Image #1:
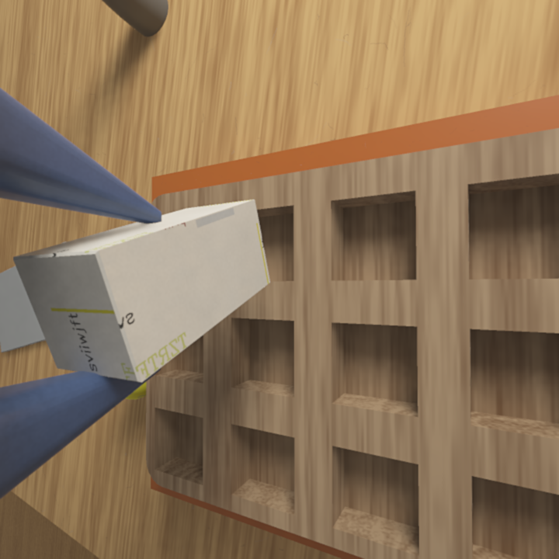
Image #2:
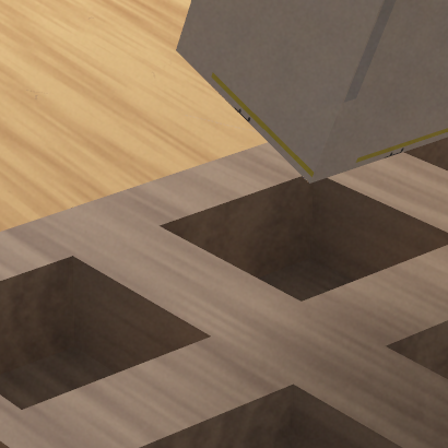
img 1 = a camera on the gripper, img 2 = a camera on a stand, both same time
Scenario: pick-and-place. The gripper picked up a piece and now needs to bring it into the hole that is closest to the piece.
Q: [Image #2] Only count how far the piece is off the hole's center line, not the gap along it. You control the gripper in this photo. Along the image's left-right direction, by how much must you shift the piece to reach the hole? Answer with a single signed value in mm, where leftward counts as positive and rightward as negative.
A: +1 mm

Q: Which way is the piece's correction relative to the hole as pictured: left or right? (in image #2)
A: Left

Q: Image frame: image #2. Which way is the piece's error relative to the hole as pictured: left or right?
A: Right

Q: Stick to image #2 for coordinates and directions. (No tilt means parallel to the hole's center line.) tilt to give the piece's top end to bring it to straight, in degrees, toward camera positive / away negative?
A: -15°

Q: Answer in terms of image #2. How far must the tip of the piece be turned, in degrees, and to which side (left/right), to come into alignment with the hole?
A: 15 degrees, right

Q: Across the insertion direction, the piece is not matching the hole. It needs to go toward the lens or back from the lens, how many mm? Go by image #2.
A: Back from the lens, 2 mm.
